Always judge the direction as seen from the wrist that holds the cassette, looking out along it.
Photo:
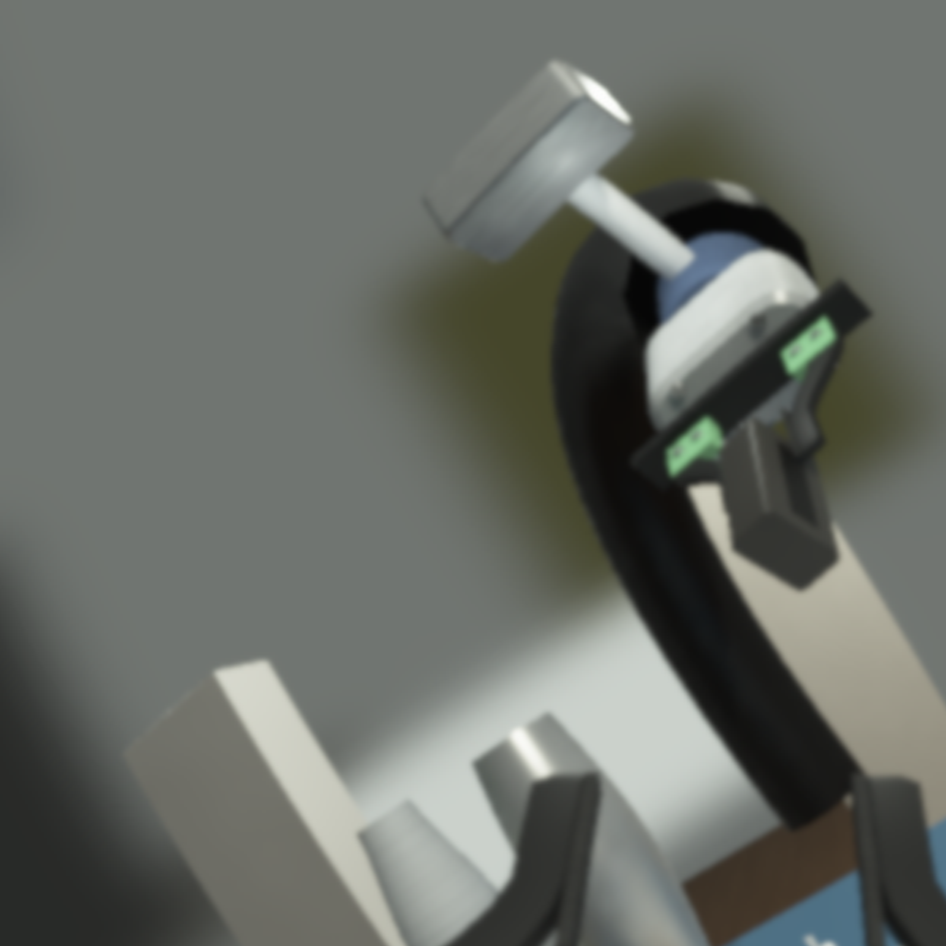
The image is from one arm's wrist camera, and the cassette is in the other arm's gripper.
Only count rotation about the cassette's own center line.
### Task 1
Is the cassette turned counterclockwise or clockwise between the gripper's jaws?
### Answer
clockwise
